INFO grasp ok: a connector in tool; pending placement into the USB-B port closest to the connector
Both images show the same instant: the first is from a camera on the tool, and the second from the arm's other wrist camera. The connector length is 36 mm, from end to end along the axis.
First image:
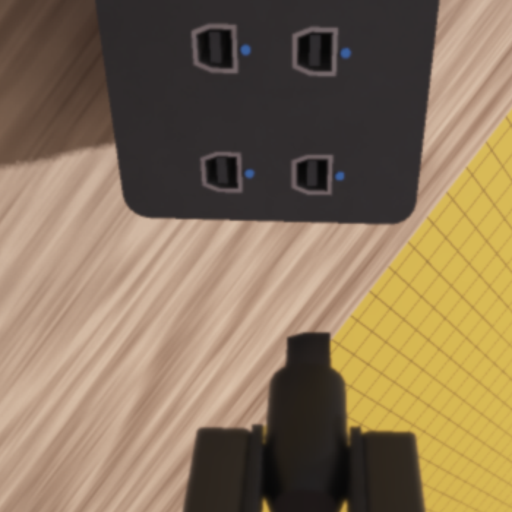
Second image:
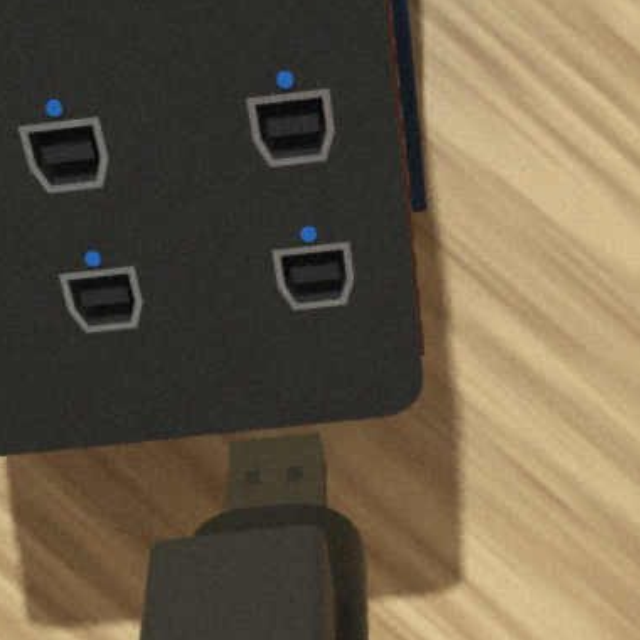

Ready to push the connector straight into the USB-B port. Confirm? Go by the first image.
Yes. It's lined up and straight, so guide it straight in.
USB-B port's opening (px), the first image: (312, 174)
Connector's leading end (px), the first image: (308, 349)
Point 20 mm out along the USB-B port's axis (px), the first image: (310, 215)
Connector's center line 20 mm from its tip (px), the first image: (306, 431)
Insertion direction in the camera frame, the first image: [0.00, -0.63, 0.78]
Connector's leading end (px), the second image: (281, 467)
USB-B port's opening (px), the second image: (292, 129)
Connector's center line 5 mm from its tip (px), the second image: (279, 503)
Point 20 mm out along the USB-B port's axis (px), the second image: (290, 208)
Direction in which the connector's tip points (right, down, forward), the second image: [0.01, -0.63, 0.77]
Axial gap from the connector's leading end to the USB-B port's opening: 67.2 mm
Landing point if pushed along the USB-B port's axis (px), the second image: (292, 128)
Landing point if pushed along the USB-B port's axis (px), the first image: (312, 174)
